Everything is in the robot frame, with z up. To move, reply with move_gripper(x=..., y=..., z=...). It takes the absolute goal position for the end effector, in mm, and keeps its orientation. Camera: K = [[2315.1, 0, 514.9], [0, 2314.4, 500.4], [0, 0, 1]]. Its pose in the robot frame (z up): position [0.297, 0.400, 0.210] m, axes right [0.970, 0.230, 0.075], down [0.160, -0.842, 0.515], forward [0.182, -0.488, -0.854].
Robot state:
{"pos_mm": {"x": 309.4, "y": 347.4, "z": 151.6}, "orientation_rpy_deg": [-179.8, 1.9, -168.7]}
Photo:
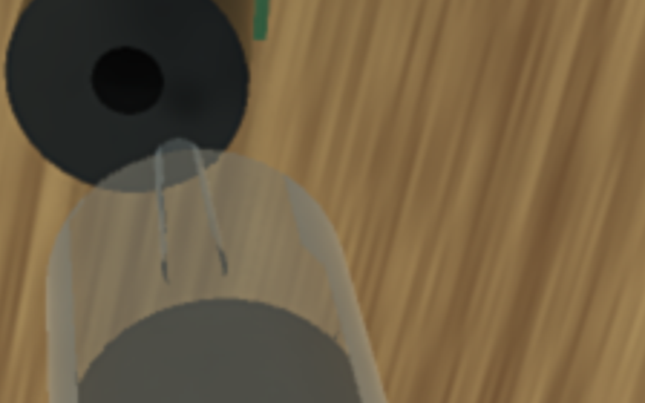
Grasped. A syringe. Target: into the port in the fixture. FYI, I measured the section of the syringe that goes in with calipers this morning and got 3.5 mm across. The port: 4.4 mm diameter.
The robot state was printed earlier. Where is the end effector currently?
{"x": 309.4, "y": 347.4, "z": 151.6}
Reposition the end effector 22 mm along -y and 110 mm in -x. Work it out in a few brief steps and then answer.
Now at {"x": 309.4, "y": 347.4, "z": 151.6}
Move by {"x": -110.0, "y": -22.0, "z": 0.0}
x: 309.4 - 110.0 = 199.4
y: 347.4 - 22.0 = 325.4
z: 151.6 + 0.0 = 151.6
Final answer: move_gripper(x=199.4, y=325.4, z=151.6)
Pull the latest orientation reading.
[-179.8, 1.9, -168.7]
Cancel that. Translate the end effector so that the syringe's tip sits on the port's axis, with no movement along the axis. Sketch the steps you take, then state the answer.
Now at {"x": 309.4, "y": 347.4, "z": 151.6}
Move by {"x": -3.7, "y": 2.5, "z": 0.0}
x: 309.4 - 3.7 = 305.7
y: 347.4 + 2.5 = 349.9
z: 151.6 + 0.0 = 151.6
Final answer: move_gripper(x=305.7, y=349.9, z=151.6)
